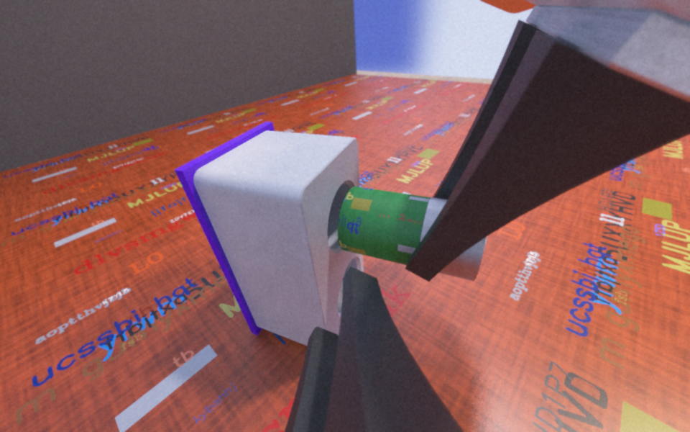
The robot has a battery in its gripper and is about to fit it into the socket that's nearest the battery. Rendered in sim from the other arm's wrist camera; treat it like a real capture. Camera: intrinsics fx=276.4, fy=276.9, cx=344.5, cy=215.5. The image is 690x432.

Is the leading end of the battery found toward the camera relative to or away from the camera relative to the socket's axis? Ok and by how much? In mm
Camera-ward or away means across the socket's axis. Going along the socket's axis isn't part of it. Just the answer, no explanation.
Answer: 0.0 mm
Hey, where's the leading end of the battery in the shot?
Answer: [350, 218]
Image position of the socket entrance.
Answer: [344, 217]
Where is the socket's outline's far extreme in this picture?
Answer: [354, 219]
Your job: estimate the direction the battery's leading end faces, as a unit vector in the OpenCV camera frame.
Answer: [-0.92, -0.17, 0.35]
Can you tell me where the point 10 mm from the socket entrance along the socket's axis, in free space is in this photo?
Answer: [362, 220]
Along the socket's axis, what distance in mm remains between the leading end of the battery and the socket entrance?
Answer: 3.5 mm
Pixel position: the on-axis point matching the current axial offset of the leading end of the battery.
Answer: [350, 218]
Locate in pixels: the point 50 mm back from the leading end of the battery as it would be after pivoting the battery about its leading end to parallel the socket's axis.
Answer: [453, 238]
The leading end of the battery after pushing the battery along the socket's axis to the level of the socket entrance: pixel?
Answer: [344, 217]
